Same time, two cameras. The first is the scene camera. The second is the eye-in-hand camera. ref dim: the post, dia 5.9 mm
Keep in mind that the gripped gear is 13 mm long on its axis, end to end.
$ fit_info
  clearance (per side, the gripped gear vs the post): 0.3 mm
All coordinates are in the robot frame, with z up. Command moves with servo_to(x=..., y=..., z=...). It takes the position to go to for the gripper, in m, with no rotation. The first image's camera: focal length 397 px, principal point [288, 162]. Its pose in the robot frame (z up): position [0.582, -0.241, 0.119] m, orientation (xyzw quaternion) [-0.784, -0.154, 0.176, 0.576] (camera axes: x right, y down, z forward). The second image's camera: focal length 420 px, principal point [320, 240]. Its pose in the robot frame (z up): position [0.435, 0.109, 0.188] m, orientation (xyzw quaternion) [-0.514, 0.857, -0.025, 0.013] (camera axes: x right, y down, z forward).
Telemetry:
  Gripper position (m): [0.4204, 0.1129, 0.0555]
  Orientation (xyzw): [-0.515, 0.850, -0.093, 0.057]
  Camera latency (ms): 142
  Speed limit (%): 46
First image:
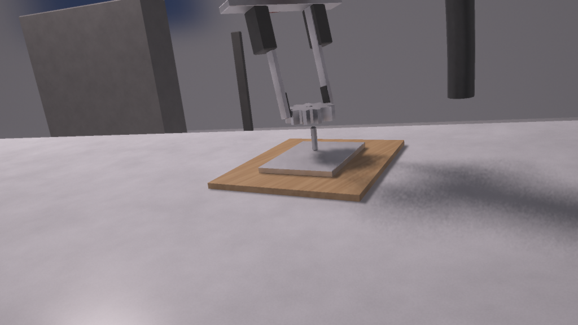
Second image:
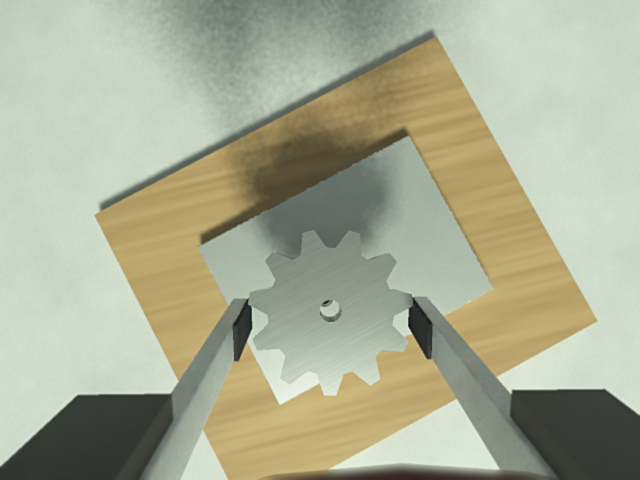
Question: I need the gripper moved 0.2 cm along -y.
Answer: servo_to(x=0.4204, y=0.1109, z=0.0555)
